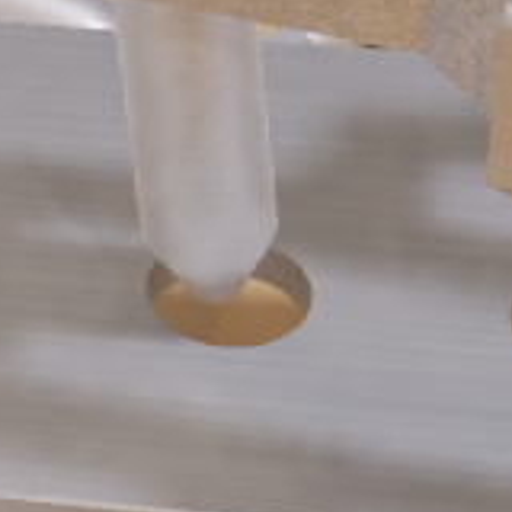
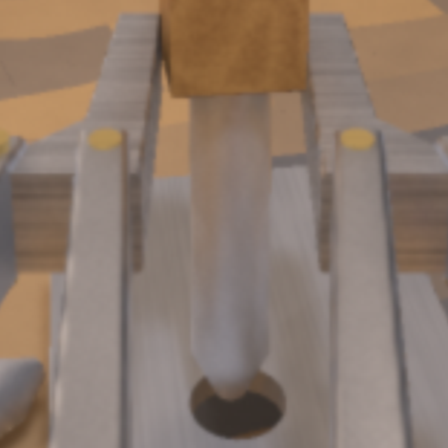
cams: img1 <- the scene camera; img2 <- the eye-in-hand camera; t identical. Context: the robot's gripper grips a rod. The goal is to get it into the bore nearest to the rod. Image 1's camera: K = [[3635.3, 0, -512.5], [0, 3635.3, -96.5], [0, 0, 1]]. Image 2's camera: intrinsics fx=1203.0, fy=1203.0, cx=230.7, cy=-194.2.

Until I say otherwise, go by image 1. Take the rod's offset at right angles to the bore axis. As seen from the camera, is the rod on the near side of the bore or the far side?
near
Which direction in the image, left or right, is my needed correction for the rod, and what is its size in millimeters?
Right, 1 mm
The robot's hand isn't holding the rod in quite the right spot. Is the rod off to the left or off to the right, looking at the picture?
It's off to the left.
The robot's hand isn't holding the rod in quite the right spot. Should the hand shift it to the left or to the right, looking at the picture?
It should shift it to the right.
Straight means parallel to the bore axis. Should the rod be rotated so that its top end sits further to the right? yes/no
yes
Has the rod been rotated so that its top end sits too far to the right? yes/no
no
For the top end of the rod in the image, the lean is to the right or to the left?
left
